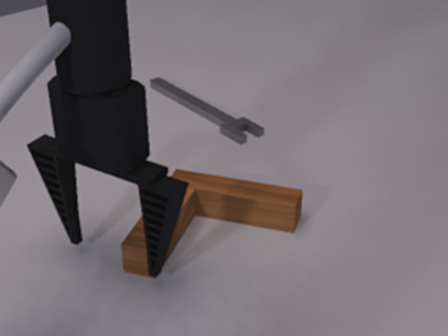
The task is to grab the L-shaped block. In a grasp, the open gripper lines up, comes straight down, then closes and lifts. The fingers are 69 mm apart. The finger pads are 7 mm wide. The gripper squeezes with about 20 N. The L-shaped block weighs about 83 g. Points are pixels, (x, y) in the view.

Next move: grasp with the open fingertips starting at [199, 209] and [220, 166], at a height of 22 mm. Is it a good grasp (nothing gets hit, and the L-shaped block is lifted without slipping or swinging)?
Yes
